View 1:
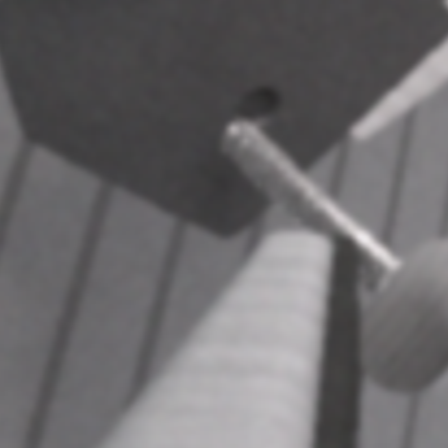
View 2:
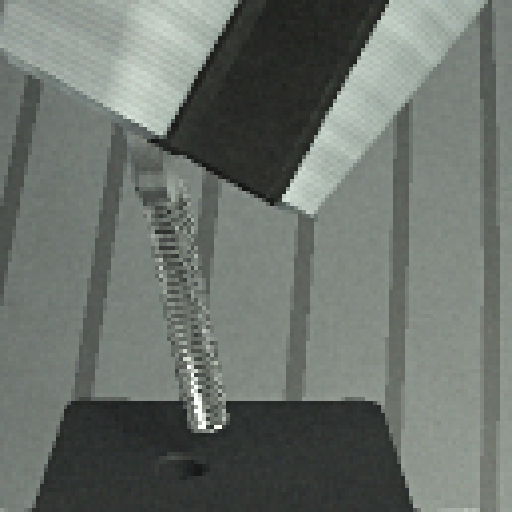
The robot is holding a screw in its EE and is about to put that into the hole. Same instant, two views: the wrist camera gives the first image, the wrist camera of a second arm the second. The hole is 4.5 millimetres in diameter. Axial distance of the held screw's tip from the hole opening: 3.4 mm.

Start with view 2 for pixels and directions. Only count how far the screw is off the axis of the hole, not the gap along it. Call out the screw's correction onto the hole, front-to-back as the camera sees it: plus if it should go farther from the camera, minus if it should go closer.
-2 mm
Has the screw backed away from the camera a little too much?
Yes
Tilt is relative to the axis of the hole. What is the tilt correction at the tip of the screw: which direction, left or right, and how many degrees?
Left, 9°
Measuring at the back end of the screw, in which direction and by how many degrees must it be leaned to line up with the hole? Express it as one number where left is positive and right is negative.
-9°
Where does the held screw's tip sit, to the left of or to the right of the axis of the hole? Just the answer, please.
right
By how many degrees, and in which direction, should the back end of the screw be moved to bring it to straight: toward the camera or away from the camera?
12°, away from the camera
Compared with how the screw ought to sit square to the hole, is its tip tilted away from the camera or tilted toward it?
Away from the camera
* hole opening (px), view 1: [257, 107]
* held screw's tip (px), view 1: [237, 137]
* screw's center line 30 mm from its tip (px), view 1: [437, 325]
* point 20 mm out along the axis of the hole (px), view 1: [335, 245]
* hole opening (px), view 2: [181, 466]
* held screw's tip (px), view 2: [207, 421]
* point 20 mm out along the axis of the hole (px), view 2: [179, 256]
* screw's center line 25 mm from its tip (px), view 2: [161, 175]
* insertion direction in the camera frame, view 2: [0.00, 0.98, 0.20]
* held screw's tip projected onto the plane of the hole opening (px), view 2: [207, 454]
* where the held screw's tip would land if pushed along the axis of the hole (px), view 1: [225, 115]
